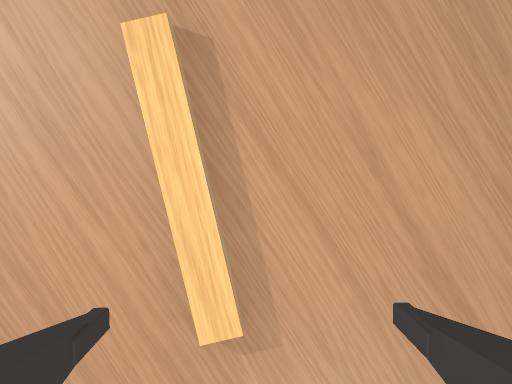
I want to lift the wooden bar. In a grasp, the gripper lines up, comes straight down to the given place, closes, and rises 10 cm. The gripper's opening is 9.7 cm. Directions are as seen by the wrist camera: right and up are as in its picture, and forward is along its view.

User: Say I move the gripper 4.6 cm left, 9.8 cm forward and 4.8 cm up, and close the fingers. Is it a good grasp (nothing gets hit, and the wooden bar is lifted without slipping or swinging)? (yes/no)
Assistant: yes

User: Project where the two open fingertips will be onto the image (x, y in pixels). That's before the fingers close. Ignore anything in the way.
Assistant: (107, 184) and (257, 182)
